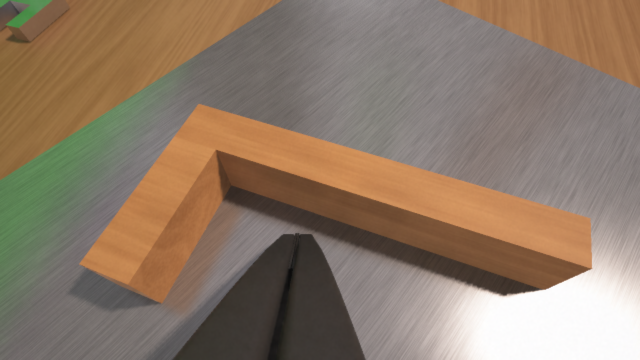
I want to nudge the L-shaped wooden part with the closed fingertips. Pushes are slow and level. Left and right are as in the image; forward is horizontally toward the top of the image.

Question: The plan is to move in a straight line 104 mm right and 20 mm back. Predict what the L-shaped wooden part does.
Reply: It slides along with almost no turn.

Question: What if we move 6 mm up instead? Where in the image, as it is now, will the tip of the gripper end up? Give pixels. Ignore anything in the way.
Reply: (296, 239)

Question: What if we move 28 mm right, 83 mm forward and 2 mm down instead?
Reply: (355, 99)

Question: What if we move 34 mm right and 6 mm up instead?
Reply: (382, 239)

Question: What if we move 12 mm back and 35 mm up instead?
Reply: (289, 240)
